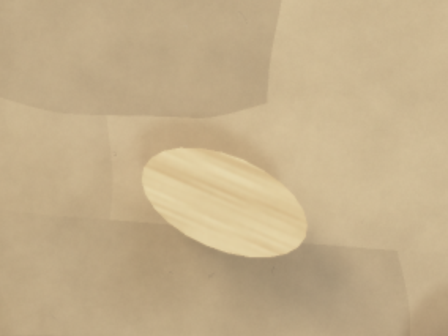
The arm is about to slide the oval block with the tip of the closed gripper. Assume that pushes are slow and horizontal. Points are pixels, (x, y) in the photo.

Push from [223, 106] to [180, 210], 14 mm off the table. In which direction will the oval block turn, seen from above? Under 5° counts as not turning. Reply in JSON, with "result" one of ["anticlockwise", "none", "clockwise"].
{"result": "anticlockwise"}
